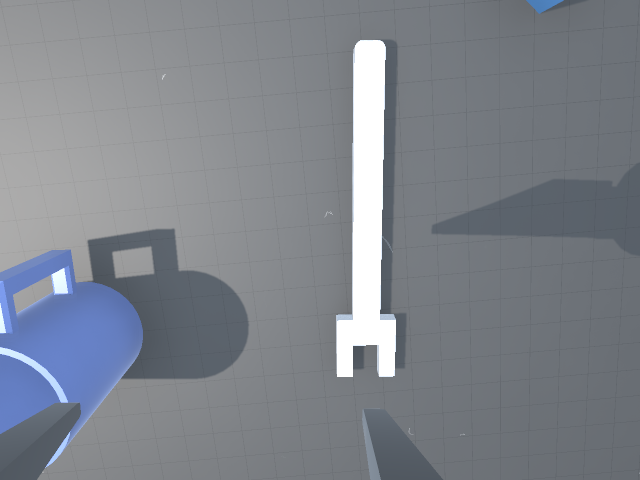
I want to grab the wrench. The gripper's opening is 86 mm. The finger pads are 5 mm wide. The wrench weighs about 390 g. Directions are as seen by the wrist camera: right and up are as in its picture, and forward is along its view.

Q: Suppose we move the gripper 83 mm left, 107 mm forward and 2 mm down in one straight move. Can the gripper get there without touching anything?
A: No

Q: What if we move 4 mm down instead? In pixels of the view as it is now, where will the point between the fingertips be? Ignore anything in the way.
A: [222, 423]

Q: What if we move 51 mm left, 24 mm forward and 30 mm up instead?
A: [93, 303]

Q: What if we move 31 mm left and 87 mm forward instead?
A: [198, 345]

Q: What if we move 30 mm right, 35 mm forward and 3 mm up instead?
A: [319, 367]
